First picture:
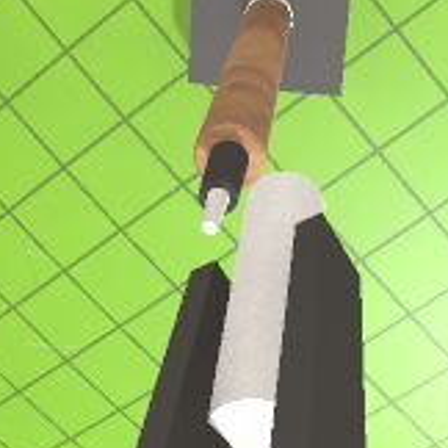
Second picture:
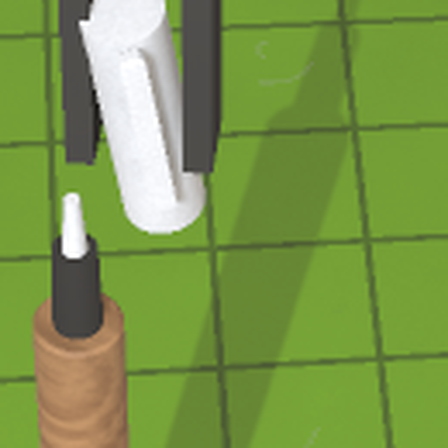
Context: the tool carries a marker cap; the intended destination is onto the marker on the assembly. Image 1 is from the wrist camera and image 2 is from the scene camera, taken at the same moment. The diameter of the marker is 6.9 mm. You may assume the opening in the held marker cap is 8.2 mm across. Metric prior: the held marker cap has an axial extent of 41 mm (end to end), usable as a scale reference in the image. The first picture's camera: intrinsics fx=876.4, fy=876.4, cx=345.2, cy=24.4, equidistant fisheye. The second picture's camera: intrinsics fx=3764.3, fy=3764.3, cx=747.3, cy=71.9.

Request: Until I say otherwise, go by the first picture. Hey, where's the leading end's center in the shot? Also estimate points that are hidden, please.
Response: (286, 201)
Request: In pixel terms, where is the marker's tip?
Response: (209, 228)
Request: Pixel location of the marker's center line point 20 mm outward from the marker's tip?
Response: (189, 305)
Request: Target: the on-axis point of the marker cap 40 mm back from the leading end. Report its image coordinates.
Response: (259, 429)
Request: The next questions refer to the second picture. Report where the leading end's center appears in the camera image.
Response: (165, 201)
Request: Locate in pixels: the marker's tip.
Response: (72, 199)
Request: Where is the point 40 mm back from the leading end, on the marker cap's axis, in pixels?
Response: (122, 13)
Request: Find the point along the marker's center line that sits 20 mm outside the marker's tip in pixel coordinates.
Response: (66, 93)
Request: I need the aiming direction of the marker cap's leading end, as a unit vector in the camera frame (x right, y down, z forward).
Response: [0.01, 0.60, 0.80]
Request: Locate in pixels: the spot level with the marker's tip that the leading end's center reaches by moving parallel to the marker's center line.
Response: (165, 209)
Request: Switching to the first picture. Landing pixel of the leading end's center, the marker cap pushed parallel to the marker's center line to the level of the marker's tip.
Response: (286, 196)
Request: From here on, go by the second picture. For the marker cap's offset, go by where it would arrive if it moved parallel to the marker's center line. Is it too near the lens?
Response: Yes
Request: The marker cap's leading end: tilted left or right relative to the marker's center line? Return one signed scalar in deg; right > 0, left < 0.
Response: 7
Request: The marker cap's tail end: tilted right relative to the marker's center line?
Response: No
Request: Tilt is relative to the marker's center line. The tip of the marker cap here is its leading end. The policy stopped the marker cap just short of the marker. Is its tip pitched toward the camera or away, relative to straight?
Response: Its tip is pitched away from the camera.
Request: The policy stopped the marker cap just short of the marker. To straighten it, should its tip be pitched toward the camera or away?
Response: Its tip should be pitched toward the camera.
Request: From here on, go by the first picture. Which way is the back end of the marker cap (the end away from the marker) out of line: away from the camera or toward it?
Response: Away from the camera
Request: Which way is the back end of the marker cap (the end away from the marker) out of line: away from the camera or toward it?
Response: Away from the camera
